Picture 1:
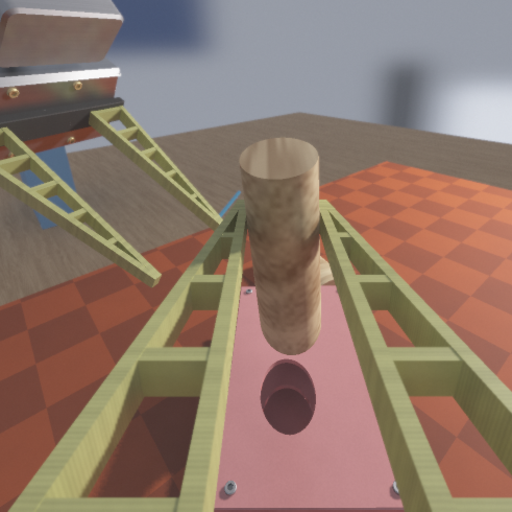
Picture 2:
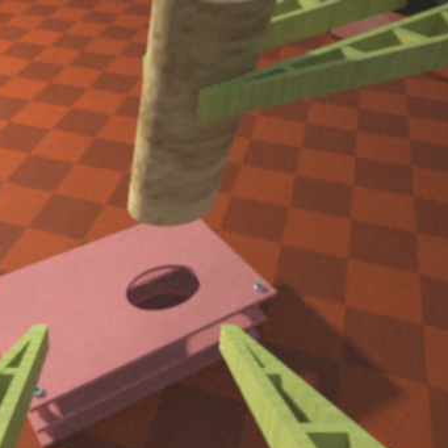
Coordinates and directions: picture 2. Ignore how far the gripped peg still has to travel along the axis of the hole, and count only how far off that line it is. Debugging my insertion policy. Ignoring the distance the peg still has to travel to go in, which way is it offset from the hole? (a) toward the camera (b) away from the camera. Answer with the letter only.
b

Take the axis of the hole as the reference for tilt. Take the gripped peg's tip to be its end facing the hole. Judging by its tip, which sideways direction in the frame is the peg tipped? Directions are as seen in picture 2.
Left

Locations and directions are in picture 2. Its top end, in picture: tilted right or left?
right

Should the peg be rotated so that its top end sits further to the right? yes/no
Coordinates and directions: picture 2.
no
